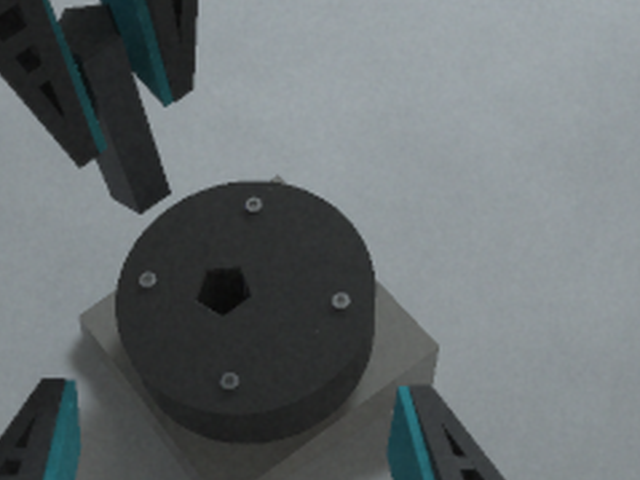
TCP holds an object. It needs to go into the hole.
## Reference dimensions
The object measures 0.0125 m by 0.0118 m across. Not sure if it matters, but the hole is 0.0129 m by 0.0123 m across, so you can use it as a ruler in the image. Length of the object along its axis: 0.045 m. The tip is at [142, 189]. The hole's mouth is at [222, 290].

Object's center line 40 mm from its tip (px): [91, 50]
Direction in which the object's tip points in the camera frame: [0.17, 0.33, 0.93]
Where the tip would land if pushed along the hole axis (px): [176, 282]
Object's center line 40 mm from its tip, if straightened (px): [91, 50]
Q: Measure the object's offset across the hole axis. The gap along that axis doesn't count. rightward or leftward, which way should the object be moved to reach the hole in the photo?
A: rightward
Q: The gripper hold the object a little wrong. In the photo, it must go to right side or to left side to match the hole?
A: Right side
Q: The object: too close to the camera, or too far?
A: Too far
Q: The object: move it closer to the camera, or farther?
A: Closer
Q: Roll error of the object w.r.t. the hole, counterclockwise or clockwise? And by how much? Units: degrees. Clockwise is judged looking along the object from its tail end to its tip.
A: 0°
